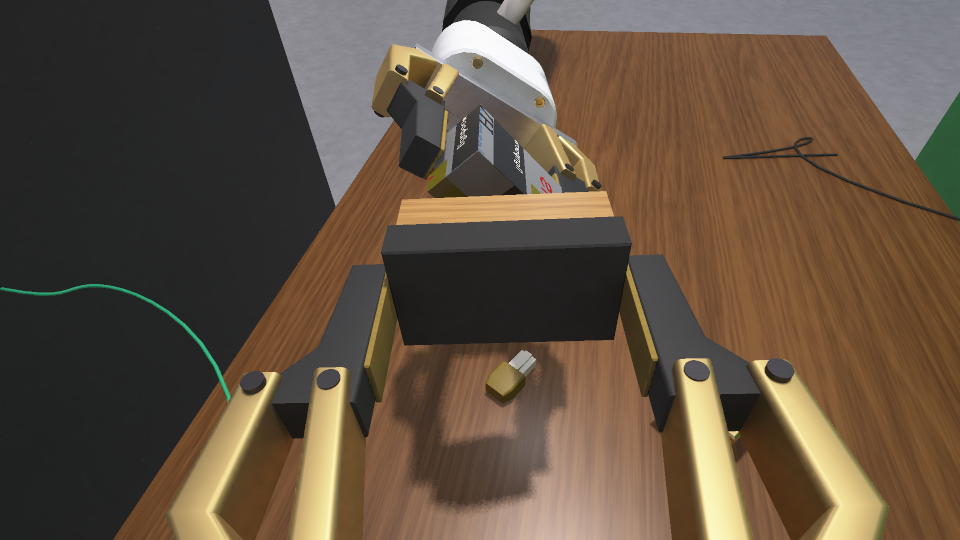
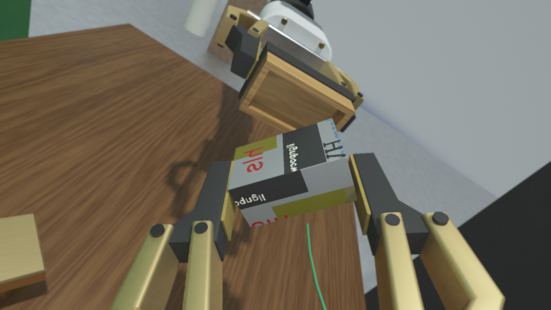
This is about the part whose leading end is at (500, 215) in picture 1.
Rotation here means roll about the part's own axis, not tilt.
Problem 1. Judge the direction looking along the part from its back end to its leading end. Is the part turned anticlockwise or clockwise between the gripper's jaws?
anticlockwise
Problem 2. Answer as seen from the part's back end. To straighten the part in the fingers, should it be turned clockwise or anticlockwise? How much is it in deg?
clockwise, 15°
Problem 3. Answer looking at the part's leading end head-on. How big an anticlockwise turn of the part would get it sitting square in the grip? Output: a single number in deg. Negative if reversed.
15
